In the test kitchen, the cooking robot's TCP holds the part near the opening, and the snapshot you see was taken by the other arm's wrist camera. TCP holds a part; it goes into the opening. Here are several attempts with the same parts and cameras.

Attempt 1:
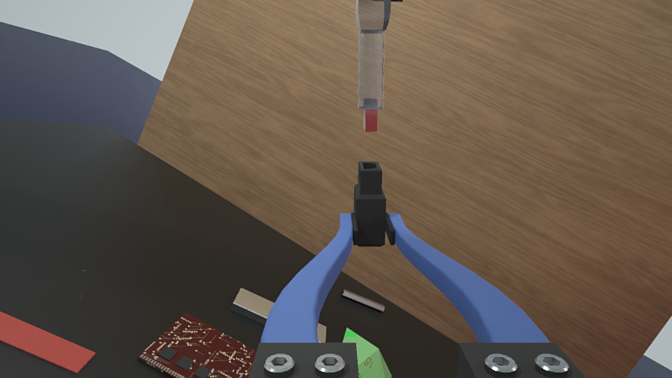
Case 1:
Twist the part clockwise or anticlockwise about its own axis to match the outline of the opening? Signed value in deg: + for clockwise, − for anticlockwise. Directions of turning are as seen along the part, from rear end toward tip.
0.0
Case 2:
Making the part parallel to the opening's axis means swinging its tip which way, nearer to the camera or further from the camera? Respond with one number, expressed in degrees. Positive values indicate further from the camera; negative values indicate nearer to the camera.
0.0
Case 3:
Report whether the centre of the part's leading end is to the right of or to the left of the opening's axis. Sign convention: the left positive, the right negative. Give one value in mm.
0
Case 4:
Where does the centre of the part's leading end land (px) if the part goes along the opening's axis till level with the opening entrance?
(369, 165)

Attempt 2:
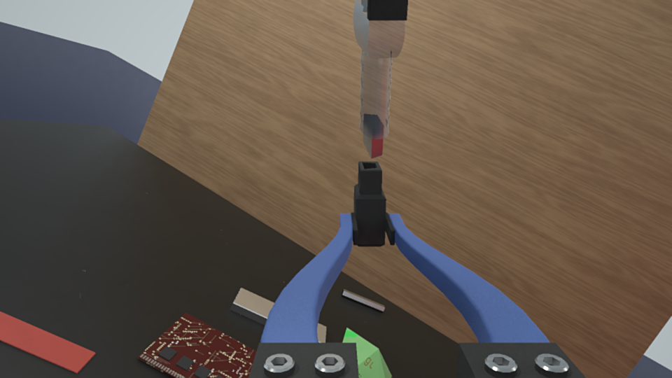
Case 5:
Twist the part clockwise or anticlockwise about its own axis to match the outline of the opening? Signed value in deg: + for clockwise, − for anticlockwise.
9.6
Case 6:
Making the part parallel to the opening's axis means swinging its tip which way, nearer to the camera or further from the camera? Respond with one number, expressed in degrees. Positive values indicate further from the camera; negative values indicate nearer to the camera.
-17.9
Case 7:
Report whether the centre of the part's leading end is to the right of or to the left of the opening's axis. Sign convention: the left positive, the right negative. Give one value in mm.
-1
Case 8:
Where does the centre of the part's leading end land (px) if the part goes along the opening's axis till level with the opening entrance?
(372, 171)

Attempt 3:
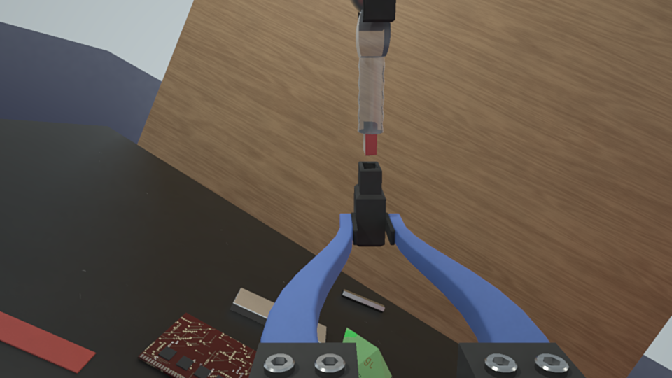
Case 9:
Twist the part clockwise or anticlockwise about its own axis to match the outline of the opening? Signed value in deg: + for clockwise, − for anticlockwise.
0.0
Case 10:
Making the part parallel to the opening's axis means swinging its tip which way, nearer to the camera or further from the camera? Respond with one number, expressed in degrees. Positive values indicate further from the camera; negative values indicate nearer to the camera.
0.0
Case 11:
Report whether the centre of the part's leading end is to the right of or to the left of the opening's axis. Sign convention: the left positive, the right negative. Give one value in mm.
0
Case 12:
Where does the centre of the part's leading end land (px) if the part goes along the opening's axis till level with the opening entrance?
(369, 165)

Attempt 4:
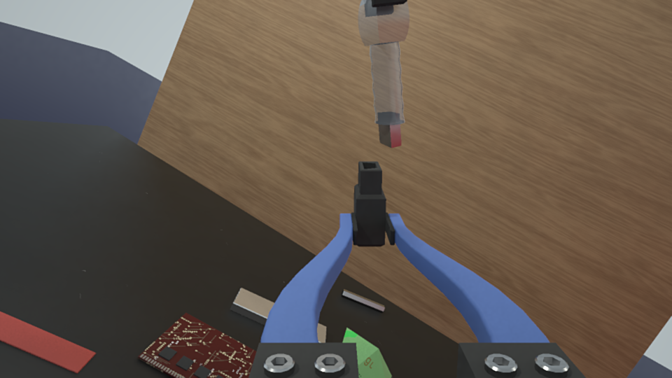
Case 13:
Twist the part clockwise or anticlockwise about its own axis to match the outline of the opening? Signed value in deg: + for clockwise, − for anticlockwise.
13.2
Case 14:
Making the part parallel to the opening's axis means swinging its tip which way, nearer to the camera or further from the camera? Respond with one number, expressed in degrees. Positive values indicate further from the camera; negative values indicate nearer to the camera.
-1.9
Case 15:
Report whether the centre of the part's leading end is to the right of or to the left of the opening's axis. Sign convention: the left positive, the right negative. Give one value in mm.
-8
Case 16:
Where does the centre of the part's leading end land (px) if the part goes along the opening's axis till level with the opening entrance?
(390, 169)

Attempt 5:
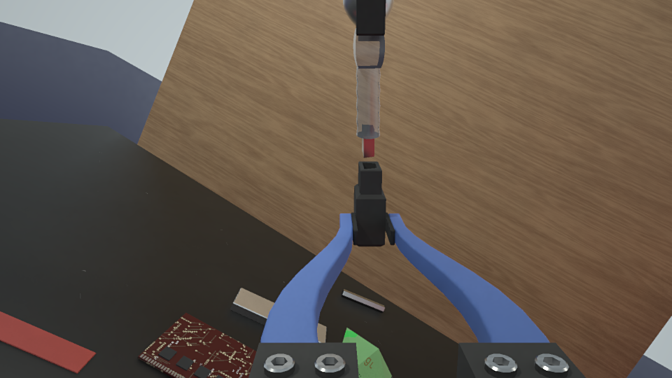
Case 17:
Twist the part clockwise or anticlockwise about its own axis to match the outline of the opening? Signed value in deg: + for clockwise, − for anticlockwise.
0.1
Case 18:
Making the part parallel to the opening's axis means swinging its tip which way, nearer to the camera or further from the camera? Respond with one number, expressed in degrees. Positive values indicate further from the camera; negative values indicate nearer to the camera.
-4.2
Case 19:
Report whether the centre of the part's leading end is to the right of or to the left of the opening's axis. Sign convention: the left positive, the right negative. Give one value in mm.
1
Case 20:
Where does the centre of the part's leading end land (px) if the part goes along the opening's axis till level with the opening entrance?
(368, 157)

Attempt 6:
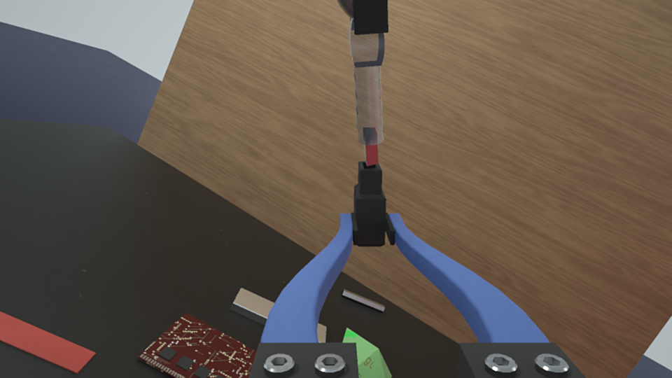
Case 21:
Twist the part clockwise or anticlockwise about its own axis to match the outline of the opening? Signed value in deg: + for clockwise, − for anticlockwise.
0.0
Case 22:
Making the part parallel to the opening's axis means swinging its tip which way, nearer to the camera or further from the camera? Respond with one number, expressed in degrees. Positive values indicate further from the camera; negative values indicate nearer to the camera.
-7.2
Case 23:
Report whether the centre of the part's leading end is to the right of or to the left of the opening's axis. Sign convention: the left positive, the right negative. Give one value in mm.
-1
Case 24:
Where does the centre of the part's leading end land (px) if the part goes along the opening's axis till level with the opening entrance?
(371, 167)
